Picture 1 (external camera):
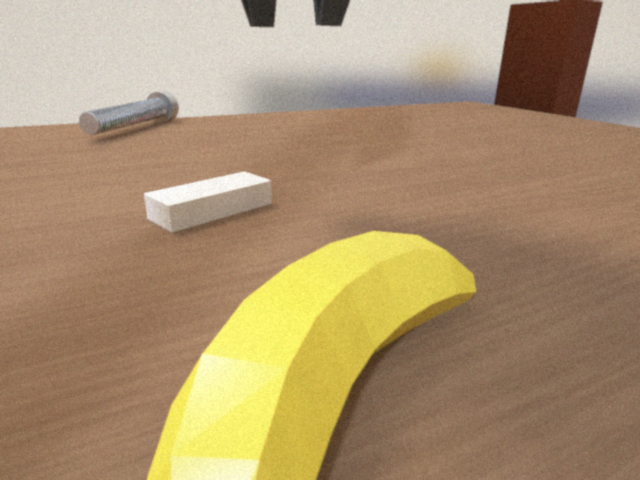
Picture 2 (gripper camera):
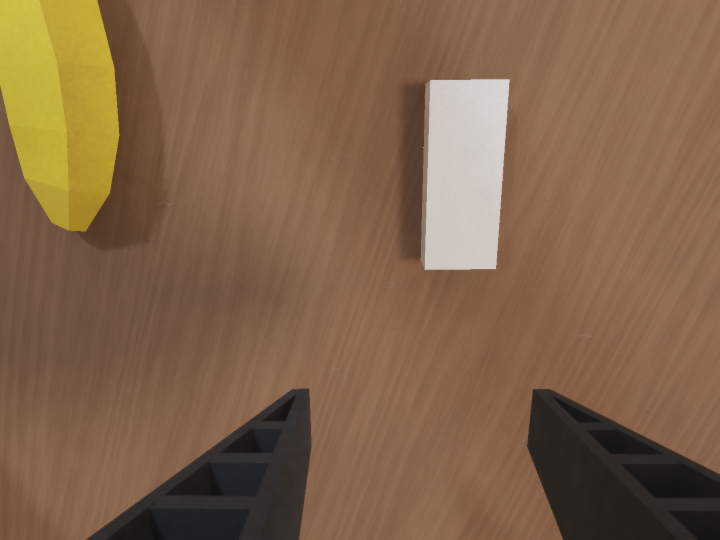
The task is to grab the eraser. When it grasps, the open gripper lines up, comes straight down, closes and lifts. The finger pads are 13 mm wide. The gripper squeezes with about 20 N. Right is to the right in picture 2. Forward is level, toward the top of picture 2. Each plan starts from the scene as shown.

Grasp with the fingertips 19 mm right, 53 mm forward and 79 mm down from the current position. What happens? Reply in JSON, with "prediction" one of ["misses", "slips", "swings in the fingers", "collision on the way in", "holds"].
{"prediction": "holds"}

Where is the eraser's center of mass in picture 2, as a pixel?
[461, 177]

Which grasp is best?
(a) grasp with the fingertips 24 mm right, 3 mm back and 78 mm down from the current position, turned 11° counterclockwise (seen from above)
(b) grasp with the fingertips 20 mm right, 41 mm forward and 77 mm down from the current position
(b)

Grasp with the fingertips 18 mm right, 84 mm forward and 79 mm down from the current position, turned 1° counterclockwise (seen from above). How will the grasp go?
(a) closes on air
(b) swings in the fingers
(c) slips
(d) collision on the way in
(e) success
a
